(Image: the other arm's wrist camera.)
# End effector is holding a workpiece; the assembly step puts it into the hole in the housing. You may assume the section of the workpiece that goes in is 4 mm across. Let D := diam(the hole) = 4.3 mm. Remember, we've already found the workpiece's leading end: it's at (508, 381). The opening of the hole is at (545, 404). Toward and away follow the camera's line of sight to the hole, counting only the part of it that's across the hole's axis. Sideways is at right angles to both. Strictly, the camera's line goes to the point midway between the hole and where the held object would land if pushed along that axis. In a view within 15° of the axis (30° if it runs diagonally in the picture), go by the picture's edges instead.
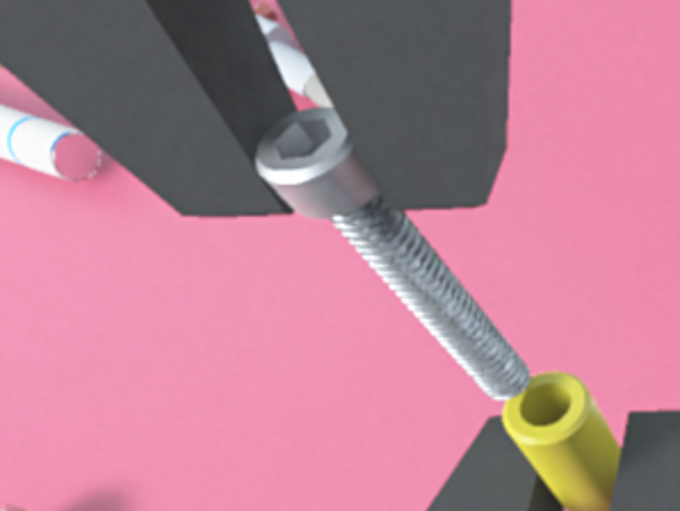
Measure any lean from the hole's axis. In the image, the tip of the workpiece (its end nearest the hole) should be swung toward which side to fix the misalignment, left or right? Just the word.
left
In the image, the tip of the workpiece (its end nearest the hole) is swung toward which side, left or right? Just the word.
right
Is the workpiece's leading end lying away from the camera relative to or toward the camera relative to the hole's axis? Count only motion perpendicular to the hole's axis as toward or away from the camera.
away
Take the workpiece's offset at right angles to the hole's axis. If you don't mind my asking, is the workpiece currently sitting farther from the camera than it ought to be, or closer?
farther
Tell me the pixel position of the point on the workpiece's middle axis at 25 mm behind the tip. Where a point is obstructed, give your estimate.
(318, 156)
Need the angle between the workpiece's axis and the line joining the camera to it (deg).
43 degrees
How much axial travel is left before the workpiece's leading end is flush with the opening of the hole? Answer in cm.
0.1 cm
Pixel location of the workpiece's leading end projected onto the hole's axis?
(540, 396)
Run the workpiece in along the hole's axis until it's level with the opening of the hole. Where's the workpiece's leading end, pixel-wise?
(514, 389)
